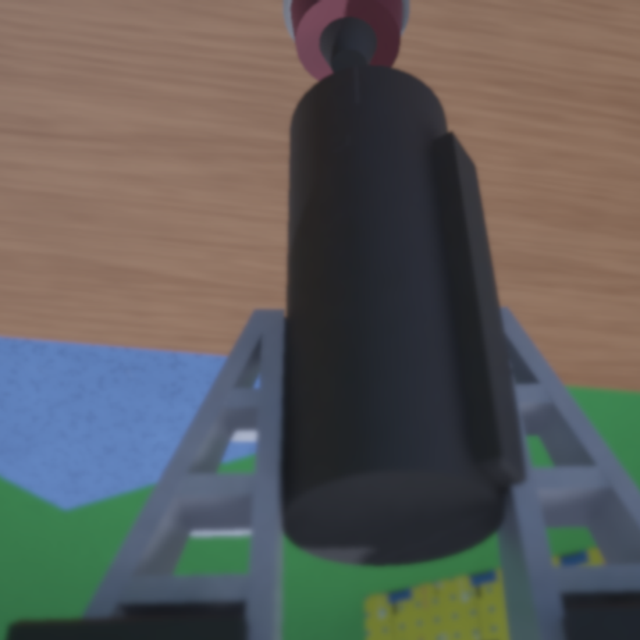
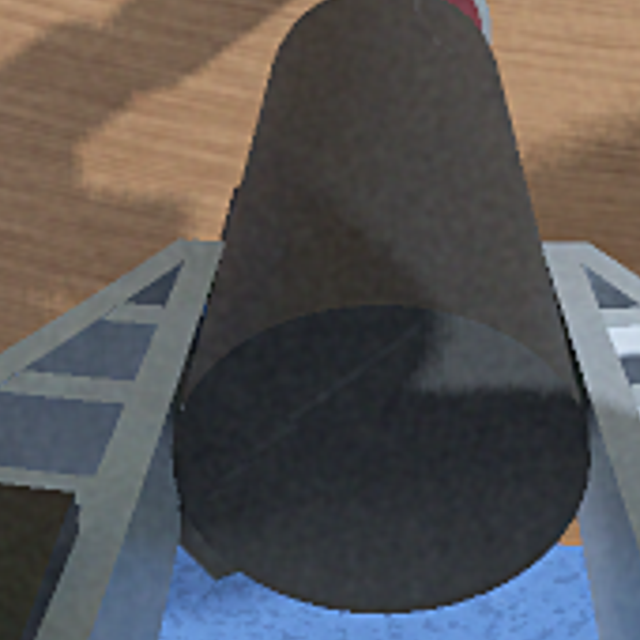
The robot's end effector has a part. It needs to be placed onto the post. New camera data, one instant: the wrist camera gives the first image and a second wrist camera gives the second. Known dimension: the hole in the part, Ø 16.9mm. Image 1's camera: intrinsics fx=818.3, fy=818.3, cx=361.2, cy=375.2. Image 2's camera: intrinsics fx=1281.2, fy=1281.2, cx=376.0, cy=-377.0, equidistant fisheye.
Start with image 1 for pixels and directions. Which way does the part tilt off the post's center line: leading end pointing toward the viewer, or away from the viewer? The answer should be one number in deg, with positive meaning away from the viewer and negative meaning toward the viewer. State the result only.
0

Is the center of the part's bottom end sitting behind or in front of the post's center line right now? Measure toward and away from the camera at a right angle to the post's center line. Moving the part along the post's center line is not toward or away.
behind

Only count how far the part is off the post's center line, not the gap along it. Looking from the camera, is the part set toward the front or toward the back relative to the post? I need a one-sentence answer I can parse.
It is set toward the back.

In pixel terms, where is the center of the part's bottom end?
[368, 132]

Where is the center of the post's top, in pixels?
[349, 65]

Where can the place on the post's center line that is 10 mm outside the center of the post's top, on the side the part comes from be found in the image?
[351, 113]

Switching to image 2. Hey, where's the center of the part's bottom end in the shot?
[384, 91]

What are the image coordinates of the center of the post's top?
[407, 74]

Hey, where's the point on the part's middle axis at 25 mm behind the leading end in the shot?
[383, 219]

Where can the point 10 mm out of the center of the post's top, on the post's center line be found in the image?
[409, 112]

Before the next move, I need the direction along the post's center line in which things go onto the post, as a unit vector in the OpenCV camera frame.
[0.01, 0.00, 1.00]

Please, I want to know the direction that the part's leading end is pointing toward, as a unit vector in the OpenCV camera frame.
[0.01, 0.00, 1.00]

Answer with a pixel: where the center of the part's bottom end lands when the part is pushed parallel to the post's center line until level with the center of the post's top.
[385, 51]

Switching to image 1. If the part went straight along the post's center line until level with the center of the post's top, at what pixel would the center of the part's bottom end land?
[365, 80]
